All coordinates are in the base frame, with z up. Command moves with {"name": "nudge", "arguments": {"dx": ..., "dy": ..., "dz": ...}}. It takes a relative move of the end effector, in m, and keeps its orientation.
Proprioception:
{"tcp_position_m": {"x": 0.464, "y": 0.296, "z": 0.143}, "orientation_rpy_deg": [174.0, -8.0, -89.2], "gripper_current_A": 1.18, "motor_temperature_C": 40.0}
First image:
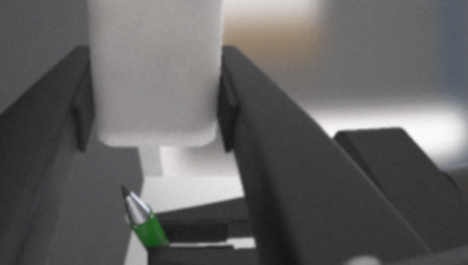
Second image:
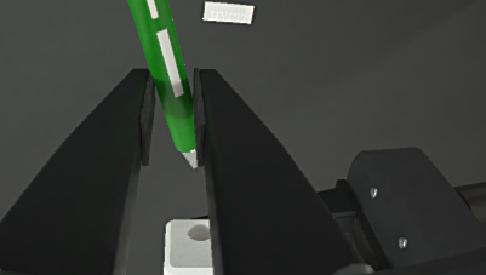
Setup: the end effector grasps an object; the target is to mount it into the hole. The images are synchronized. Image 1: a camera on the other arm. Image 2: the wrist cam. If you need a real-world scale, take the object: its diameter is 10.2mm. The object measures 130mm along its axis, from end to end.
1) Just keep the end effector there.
{"name": "nudge", "arguments": {"dx": 0.000, "dy": 0.000, "dz": 0.000}}
